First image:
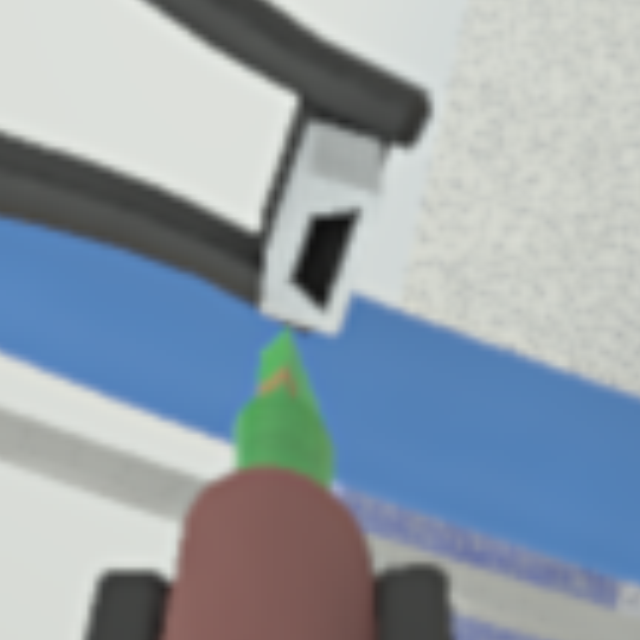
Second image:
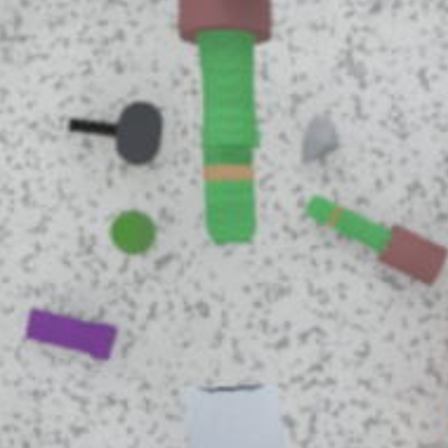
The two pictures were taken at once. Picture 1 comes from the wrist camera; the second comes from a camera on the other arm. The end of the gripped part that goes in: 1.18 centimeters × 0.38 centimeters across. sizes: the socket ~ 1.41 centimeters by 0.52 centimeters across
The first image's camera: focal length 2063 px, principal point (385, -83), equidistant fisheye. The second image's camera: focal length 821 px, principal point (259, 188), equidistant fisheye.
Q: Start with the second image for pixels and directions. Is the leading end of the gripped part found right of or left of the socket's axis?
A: right

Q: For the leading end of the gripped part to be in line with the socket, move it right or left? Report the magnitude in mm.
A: left, 2.5 mm

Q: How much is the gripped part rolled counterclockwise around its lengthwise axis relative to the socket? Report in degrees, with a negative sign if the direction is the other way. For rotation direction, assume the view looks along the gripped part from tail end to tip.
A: 36

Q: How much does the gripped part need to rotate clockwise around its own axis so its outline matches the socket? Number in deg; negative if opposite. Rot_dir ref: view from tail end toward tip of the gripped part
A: 36

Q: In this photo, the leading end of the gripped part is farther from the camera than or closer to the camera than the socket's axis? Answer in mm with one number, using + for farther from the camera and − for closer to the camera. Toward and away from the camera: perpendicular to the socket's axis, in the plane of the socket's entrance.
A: -2.2

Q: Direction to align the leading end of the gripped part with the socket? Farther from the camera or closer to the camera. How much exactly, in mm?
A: farther, 2.2 mm
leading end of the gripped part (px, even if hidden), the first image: (290, 368)
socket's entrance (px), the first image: (321, 255)
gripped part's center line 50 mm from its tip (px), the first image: (274, 609)
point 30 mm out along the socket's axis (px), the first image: (317, 357)
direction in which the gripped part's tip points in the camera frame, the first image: [-0.01, -0.21, 0.98]
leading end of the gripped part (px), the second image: (236, 244)
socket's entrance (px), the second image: (231, 388)
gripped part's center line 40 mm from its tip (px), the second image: (226, 48)
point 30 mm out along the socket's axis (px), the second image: (223, 241)
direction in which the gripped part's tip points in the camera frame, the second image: [0.05, 1.00, -0.08]
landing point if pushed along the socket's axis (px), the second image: (243, 389)
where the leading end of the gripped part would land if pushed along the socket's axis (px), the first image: (297, 267)

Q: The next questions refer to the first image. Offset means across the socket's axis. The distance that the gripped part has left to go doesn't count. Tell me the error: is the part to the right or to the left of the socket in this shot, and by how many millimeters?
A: To the left, 2.8 millimeters

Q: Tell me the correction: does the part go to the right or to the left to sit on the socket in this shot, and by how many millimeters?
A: To the right, 2.8 millimeters
